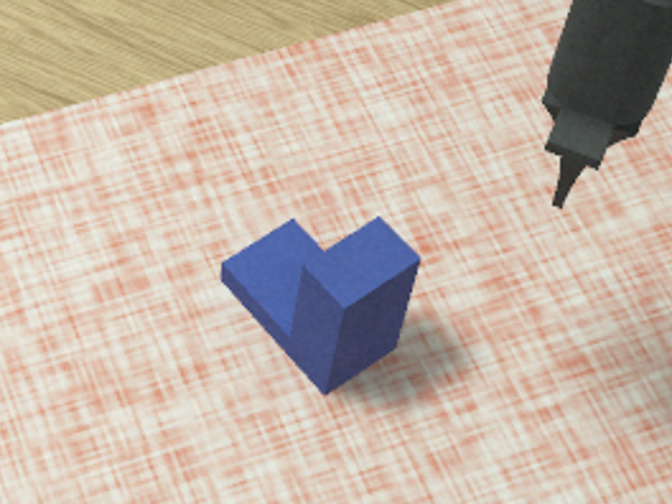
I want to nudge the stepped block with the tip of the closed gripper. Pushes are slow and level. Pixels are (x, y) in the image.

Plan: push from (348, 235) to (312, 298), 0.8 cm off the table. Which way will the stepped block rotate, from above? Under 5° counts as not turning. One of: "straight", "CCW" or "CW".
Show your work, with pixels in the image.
In the image, it goes mostly down.
The center of mass is at (334, 301). Projected to the push's height, it's at (329, 326).
The push's line passes left of the center of mass.
Pushing down, left of the center of mass, turns it counterclockwise.
Answer: CCW
